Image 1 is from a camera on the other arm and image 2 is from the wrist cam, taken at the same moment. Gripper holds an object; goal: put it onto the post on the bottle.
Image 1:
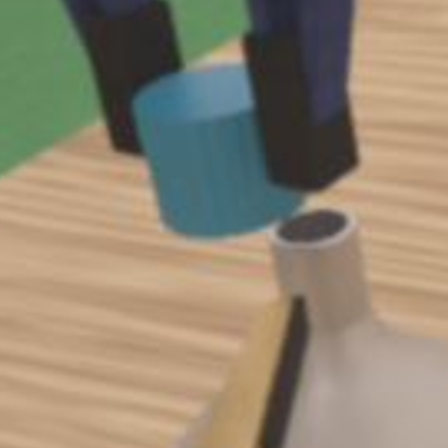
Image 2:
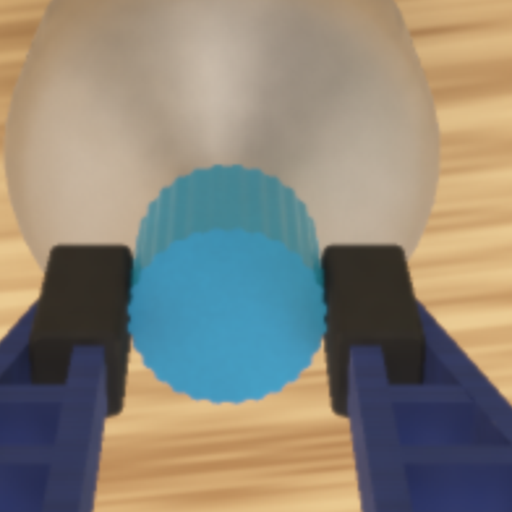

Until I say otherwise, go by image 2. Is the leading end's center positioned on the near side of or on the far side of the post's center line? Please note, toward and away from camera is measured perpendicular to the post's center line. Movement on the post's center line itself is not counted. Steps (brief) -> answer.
Image 2: leading end at (227, 248), post at (221, 308)
Image 1: leading end at (235, 203), post at (312, 226)
Let g be the gap along the axis, d the offset away from image 2's camera, and s the offset to the right in image 2
s ≈ 0.6 mm
In image 2 it looks -6.1 mm out along the axis: 0.46 g + 0.89 d = -6.1
In image 1 it looks 4.6 mm out along the axis: 0.89 g + 0.32 d + 0.32 s = 4.6
Solving: g = 9.1 mm, d = -11.6 mm
Answer: Near side

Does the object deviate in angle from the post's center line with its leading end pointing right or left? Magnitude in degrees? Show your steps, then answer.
Leading end at (227, 248)
10 mm back along its center line: (227, 293)
If it were straight, that would be at (227, 293)
The difference has a component of 0.0 px left
At about 10.56 px/mm, that's 0.0 / 10.56 = 0.0 mm
Its back end leans asin(0.0 / 10) = 0° that way
Answer: 0 degrees

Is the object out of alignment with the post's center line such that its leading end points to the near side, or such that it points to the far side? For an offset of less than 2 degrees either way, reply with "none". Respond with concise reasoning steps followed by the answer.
If it were straight, the object would be seen about 25° from end-on
It's seen about 25° from end-on
Its back end leans 25 - 25 = 0°
Answer: none

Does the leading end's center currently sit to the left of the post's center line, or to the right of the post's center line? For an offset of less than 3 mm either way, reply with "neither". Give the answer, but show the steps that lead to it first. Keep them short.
Leading end at (227, 248), post at (221, 308)
Gap along the axis ≈ 9.0 mm
Pushed straight on, it lands at (227, 212)
Its miss has a component of 5.7 px right
Scale that way ≈ 9.28 px/mm
Offset = 5.7 / 9.28 = 0.6 mm
Answer: neither
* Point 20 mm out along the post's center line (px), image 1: (285, 86)
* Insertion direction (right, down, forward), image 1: [0.09, 0.90, 0.43]
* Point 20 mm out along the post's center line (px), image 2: (220, 403)
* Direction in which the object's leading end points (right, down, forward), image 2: [0.00, -0.45, 0.89]
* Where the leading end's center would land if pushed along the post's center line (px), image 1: (249, 266)
